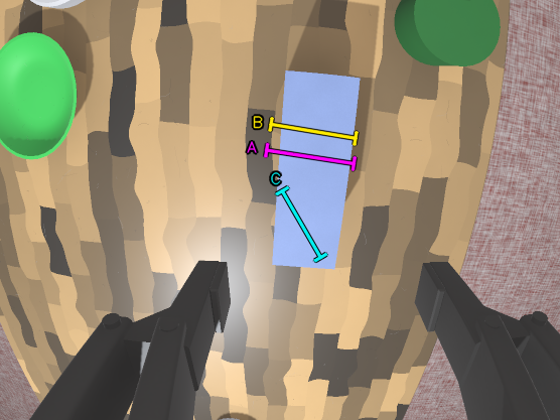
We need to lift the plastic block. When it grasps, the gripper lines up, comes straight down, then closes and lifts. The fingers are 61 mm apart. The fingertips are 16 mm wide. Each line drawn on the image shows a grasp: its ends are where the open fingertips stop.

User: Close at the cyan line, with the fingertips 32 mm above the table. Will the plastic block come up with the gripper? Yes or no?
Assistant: No
